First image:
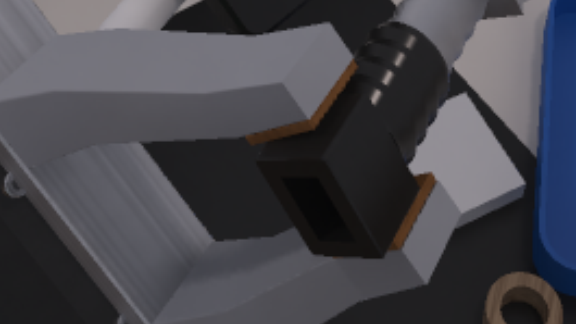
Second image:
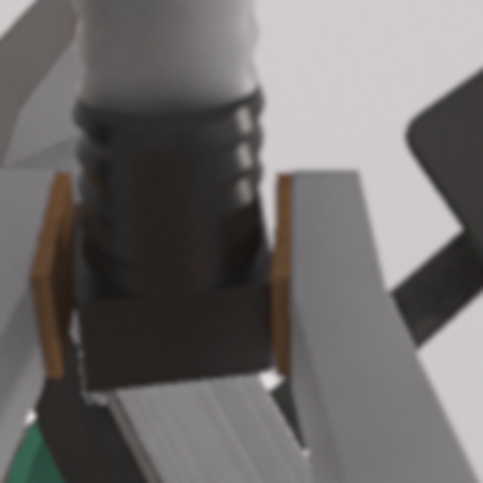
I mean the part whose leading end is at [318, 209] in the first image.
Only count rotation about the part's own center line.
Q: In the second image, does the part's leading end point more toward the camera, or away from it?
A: away

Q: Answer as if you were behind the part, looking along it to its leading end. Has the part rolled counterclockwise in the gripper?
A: yes
